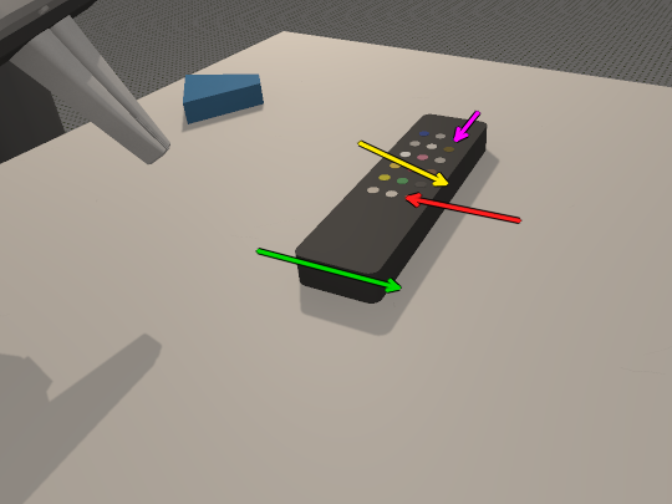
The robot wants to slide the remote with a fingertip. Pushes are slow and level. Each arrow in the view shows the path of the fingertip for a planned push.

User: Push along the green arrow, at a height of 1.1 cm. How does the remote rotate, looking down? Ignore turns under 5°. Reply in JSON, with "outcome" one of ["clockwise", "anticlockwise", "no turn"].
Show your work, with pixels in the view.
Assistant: The push goes from [258, 251] to [398, 287].
In the view, it goes mostly right.
The center of mass is at [405, 191].
The push's line passes below the center of mass.
Pushing right, below the center of mass, turns it counterclockwise.
Answer: {"outcome": "anticlockwise"}
